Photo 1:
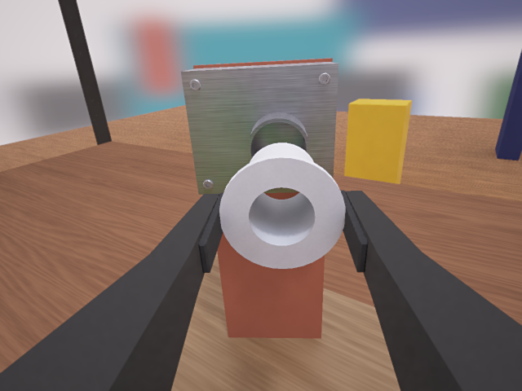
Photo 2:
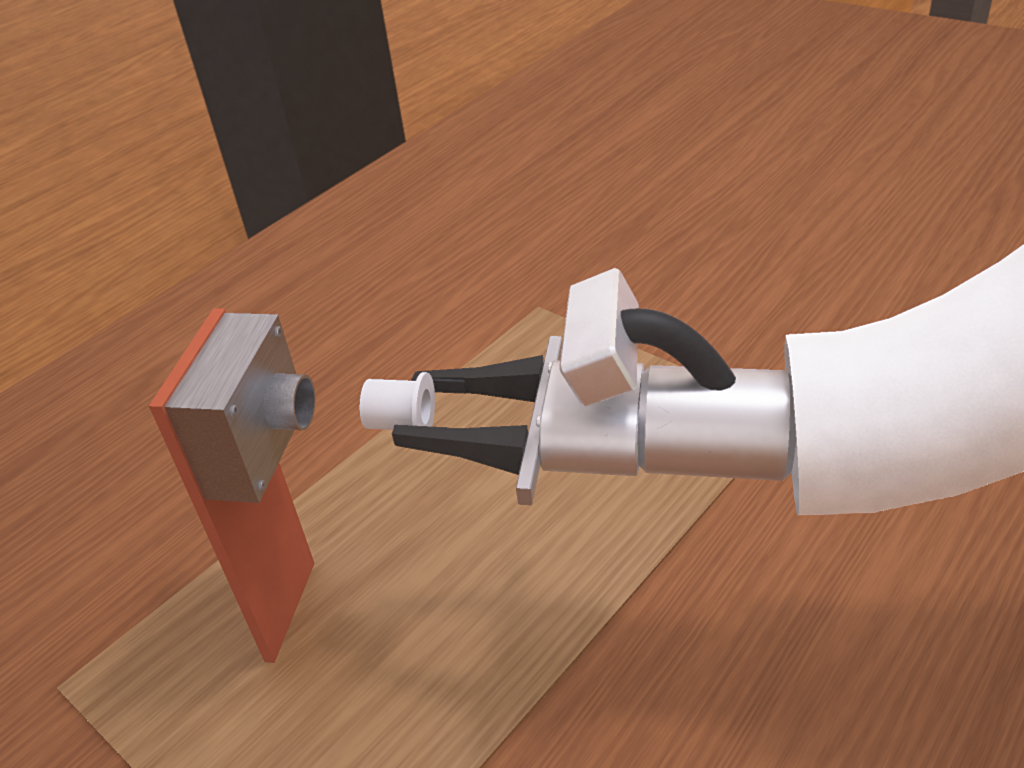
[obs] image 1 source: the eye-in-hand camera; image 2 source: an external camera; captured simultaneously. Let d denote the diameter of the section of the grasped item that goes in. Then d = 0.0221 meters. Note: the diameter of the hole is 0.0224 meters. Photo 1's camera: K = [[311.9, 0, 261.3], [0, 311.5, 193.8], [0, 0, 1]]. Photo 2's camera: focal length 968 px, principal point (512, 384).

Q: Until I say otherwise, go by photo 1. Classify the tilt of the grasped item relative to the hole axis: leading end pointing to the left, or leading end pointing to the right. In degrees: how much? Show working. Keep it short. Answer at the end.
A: Leading end at (281, 177)
20 mm back along its center line: (281, 205)
If it were straight, that would be at (281, 205)
The difference has a component of 0.0 px to the right
At about 3.9 px/mm, that's 0.0 / 3.9 = 0.0 mm
Its back end leans asin(0.0 / 20) = 0° that way
Final answer: 0°

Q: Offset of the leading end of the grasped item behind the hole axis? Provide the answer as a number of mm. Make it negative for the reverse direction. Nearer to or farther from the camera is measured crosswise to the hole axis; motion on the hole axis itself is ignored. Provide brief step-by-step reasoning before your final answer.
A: Photo 1: leading end at (281, 177), hole at (278, 150)
Photo 2: leading end at (368, 403), hole at (304, 402)
Let g be the gap along the axis, d the offset away from photo 1's camera, and s the offset to the right in photo 1
s ≈ 1.2 mm
In photo 1 it looks 8.4 mm out along the axis: 0.28 g + 0.96 d - 0.02 s = 8.4
In photo 2 it looks 27.6 mm out along the axis: 0.92 g + 0.25 d + 0.29 s = 27.6
Solving: g = 29.6 mm, d = 0.1 mm
Final answer: 0.1

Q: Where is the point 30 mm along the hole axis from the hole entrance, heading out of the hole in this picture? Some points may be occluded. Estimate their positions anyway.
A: (277, 177)

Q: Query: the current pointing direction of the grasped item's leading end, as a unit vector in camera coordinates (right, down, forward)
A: [0.06, -0.41, 0.91]

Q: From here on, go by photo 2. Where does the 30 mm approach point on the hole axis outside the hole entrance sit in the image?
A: (368, 405)

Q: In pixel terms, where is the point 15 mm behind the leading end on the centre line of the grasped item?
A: (400, 405)

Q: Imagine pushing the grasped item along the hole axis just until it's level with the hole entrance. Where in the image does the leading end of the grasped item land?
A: (305, 401)

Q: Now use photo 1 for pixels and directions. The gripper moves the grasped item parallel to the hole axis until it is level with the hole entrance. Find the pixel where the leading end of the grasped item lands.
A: (281, 150)
